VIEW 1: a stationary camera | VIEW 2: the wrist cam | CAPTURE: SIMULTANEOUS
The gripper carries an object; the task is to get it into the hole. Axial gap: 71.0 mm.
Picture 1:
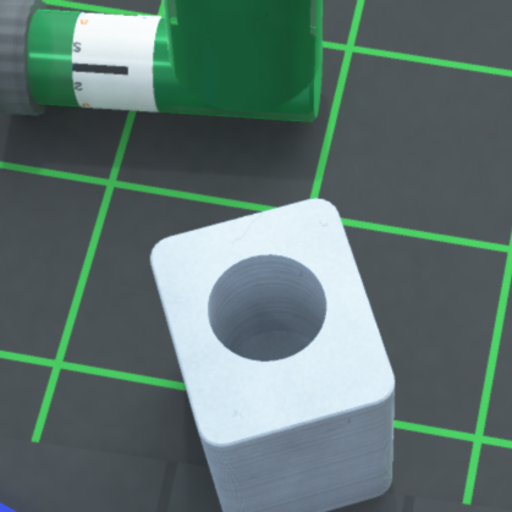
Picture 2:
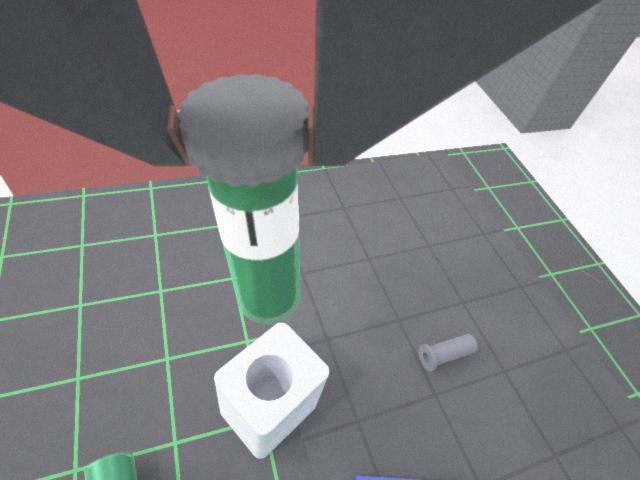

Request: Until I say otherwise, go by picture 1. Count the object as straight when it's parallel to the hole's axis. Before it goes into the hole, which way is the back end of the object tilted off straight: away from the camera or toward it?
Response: The back end is tilted 5° away from the camera.
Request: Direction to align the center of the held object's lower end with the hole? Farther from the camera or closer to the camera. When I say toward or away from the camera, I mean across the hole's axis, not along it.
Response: Closer
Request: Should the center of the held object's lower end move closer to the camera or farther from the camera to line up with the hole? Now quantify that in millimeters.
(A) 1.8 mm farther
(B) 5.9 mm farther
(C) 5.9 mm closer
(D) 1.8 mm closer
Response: D
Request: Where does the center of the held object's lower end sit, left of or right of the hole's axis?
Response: Right
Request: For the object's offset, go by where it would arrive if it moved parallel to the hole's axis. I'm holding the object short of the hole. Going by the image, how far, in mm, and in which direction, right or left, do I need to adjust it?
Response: 2.3 mm, left
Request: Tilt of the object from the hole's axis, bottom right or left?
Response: Left
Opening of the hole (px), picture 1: (267, 307)
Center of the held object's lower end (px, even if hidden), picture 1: (245, 56)
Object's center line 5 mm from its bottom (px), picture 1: (244, 30)
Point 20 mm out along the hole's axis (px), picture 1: (258, 253)
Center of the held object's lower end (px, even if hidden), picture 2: (269, 297)
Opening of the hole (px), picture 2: (269, 376)
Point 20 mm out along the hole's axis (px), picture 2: (271, 359)
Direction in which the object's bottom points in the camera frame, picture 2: [-0.02, 0.62, 0.78]
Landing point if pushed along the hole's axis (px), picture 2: (263, 374)
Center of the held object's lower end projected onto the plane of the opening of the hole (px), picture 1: (278, 296)
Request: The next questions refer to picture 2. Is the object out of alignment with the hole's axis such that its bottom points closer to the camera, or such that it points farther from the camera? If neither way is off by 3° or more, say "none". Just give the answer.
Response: none
